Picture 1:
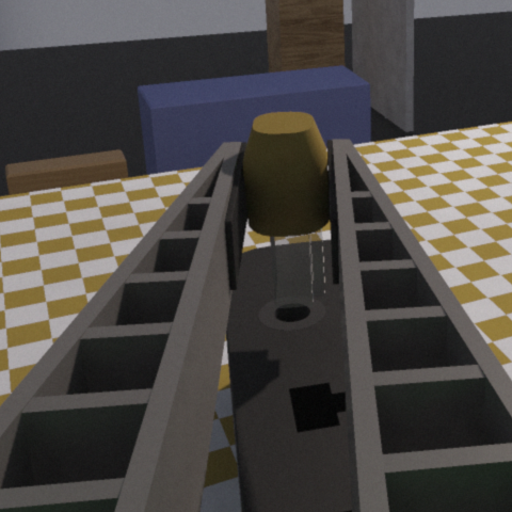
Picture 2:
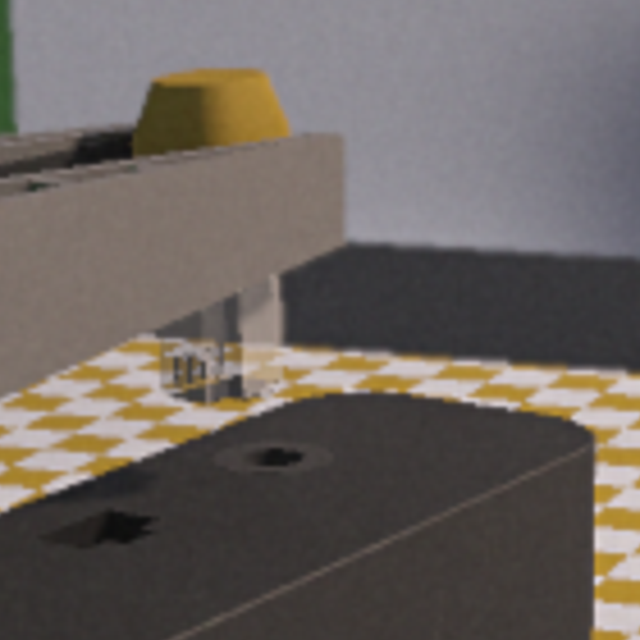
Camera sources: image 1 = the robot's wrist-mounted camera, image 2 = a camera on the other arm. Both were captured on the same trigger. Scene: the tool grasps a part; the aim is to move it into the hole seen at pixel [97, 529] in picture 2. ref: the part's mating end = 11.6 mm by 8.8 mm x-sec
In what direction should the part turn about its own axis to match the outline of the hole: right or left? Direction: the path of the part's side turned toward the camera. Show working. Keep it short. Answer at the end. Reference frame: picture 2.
Across its lower end, its midline runs from (193, 384) to (252, 395)
Matched to the hole, that would run from (189, 385) to (256, 394)
So it's rolled about 8° left
Answer: Right

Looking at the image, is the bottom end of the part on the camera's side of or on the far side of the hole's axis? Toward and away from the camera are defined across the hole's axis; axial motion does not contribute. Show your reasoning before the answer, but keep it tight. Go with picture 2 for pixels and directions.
Picture 2: lower end at (222, 389), hole at (97, 529)
Picture 1: lower end at (294, 291), hole at (313, 406)
Let g be the gap along the axis, d the offset away from picture 2's camera, and s the offset to the right in picture 2
s ≈ 13.4 mm
In picture 2 it looks 14.1 mm out along the axis: 0.96 g + 0.29 d - 0.01 s = 14.1
In picture 1 it looks -2.6 mm across the axis (right is positive): -0.7 d + 0.71 s = -2.6
Solving: g = 9.6 mm, d = 17.3 mm
Answer: Far side
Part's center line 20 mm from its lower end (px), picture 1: (288, 192)
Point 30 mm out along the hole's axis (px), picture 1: (307, 243)
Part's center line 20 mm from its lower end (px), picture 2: (214, 202)
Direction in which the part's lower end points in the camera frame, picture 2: [0.07, 0.95, 0.31]
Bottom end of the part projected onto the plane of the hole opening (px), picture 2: (225, 476)
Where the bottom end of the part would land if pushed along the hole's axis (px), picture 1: (296, 336)
